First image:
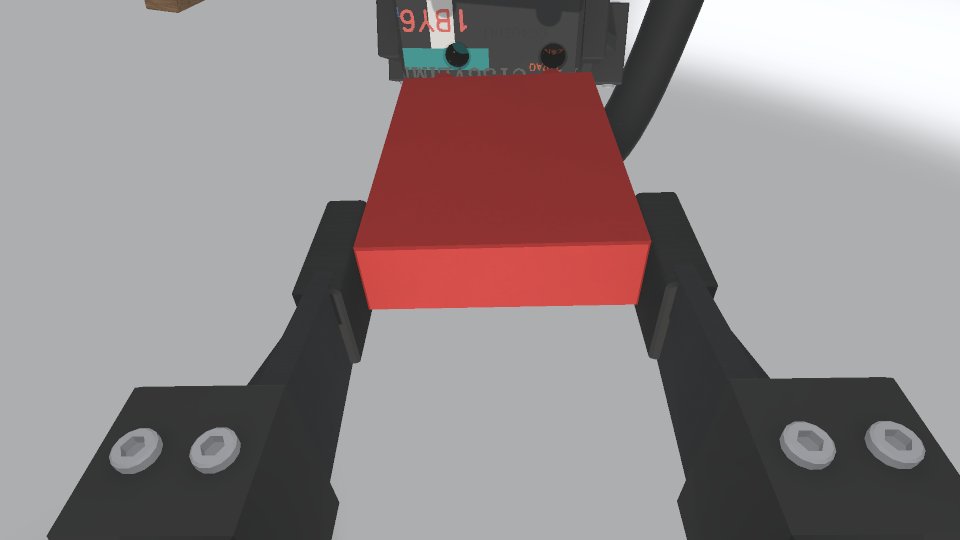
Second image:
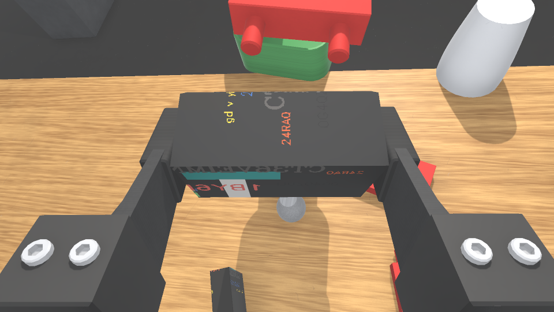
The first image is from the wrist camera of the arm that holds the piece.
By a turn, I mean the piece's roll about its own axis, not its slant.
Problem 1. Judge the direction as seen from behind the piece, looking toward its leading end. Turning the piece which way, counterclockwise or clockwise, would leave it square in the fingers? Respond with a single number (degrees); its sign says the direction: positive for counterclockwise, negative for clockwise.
0

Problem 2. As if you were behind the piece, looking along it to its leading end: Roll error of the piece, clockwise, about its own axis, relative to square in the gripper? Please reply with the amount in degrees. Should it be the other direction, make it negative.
0

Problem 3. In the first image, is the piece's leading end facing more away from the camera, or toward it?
away
